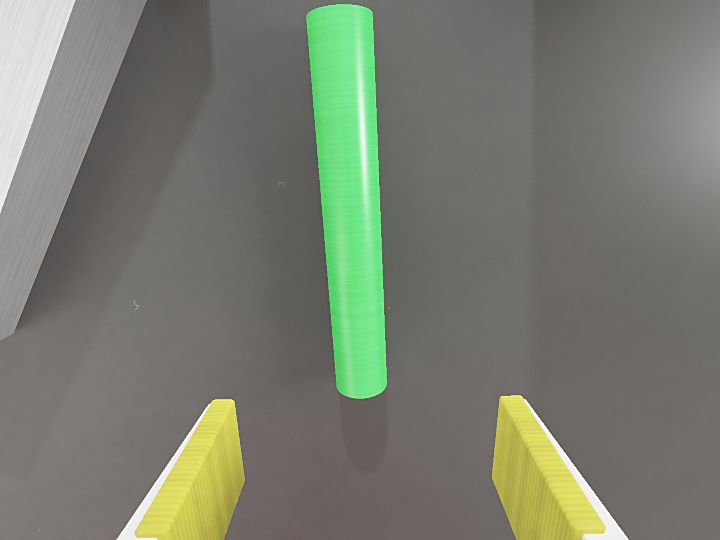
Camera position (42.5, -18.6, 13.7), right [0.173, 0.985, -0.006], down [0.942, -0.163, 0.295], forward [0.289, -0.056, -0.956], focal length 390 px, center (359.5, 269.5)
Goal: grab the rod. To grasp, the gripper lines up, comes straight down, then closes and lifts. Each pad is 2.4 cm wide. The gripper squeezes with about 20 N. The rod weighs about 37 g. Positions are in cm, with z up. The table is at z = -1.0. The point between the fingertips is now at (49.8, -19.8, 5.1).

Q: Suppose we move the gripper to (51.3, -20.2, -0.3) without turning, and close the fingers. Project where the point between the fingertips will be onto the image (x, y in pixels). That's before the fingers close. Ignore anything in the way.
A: (361, 377)

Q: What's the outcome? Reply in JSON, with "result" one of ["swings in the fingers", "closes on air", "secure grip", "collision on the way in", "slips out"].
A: {"result": "secure grip"}
